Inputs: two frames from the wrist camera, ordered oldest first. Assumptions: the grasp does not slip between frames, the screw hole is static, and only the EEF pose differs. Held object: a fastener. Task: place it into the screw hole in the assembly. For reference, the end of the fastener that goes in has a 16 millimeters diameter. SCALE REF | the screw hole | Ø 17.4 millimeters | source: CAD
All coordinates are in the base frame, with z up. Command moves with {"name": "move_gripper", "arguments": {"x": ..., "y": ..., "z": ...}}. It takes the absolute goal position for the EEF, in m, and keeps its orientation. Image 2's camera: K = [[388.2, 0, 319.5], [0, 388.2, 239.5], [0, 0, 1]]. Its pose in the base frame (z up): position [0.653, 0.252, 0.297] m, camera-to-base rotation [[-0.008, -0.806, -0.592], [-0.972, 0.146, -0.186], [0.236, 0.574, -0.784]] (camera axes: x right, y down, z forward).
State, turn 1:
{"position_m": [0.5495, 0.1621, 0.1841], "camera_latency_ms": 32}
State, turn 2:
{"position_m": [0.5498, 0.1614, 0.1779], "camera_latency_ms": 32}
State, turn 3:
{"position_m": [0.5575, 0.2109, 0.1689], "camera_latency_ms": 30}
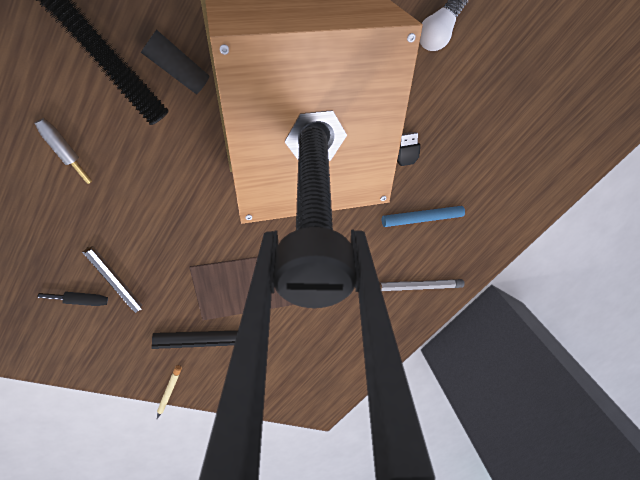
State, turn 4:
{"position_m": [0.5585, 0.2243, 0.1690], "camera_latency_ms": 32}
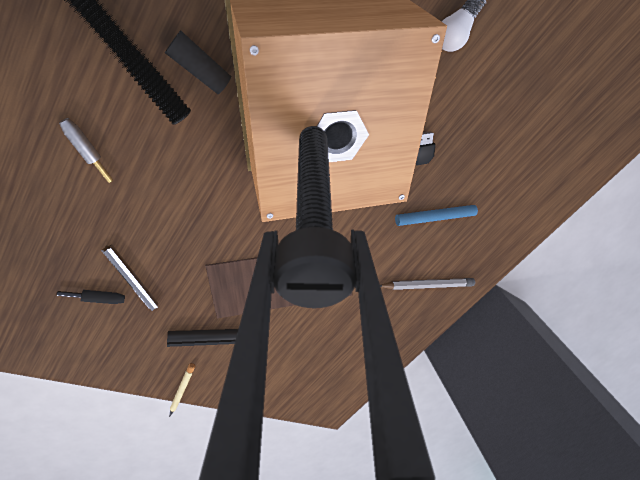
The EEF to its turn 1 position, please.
{"name": "move_gripper", "arguments": {"x": 0.5495, "y": 0.1621, "z": 0.1841}}
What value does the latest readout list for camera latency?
32 ms
